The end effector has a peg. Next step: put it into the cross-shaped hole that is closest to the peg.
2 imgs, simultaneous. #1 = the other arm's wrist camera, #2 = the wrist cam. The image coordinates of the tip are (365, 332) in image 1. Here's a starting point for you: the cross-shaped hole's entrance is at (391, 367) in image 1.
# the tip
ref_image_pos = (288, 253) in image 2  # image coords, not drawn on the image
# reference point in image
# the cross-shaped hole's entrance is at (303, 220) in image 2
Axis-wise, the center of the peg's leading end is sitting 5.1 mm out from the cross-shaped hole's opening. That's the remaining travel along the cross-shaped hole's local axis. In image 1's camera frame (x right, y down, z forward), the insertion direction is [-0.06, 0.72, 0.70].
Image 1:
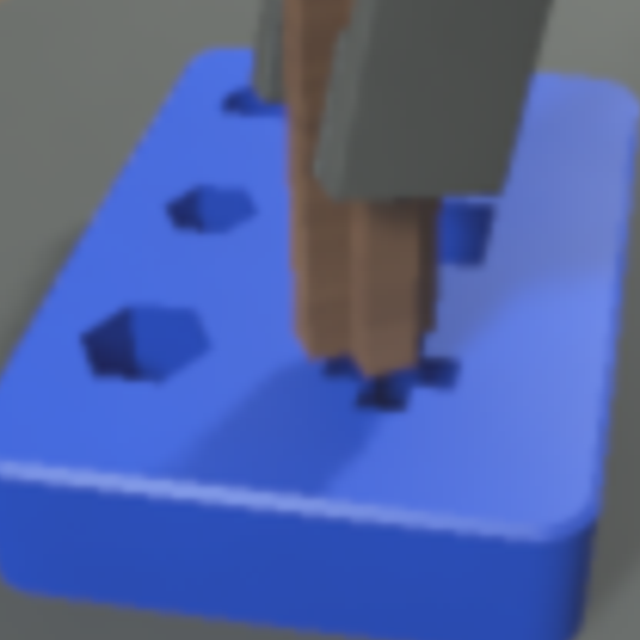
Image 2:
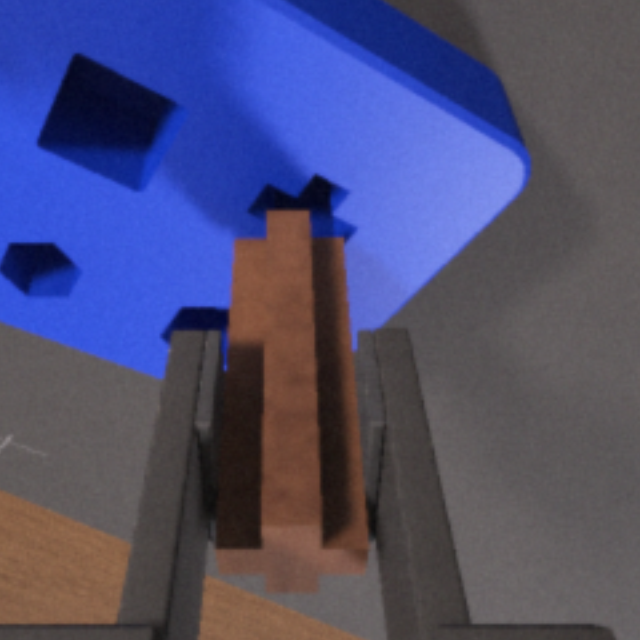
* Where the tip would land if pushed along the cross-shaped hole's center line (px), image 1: (365, 362)
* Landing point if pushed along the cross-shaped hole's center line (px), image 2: (288, 233)

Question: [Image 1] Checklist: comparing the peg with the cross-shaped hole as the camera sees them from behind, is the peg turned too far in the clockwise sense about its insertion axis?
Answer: No
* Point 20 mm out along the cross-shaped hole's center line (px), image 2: (305, 305)
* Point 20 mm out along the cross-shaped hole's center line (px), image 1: (392, 243)
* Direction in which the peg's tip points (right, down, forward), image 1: [-0.06, 0.72, 0.70]
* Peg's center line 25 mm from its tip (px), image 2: (289, 368)

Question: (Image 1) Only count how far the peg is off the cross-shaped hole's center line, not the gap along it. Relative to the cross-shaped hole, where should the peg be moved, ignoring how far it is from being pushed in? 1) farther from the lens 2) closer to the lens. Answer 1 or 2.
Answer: 2

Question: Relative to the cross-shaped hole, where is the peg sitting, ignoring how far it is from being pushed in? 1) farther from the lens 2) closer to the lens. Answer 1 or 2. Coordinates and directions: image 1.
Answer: 1
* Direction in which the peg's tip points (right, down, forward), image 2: [0.01, -0.75, 0.66]
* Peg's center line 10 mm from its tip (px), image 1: (365, 270)

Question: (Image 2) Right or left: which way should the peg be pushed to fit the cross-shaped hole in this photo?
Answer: It should be pushed to the right.

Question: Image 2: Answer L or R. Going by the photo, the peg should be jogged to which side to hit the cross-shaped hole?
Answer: R
